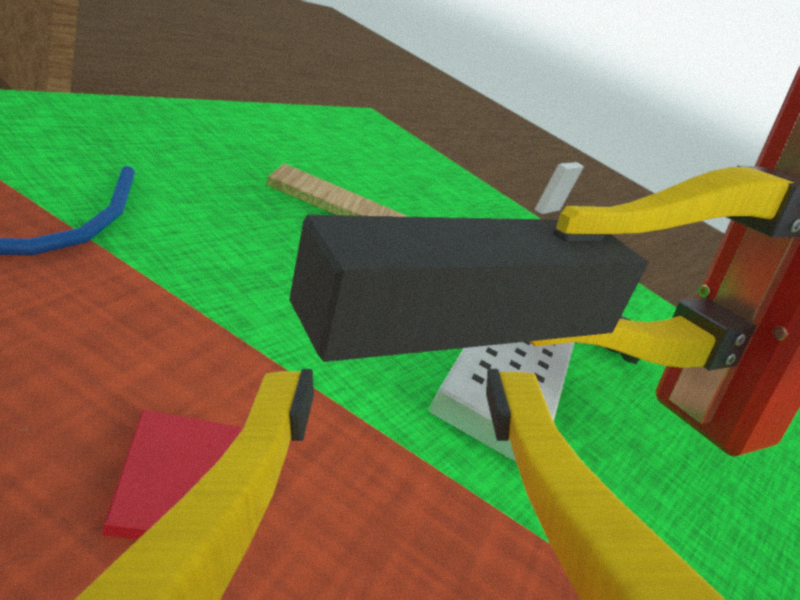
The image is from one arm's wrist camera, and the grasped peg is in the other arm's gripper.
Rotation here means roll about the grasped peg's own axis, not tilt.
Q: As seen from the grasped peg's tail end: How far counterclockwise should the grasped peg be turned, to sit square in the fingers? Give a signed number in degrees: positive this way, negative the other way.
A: -7
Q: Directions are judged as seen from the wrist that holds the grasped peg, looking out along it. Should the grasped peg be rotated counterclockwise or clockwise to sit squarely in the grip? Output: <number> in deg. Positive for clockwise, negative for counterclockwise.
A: 7
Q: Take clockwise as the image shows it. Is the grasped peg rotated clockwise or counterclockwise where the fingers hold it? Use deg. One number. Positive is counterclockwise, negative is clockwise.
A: -7
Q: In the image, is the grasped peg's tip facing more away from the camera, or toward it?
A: Toward
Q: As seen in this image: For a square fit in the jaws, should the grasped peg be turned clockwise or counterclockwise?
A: Counterclockwise
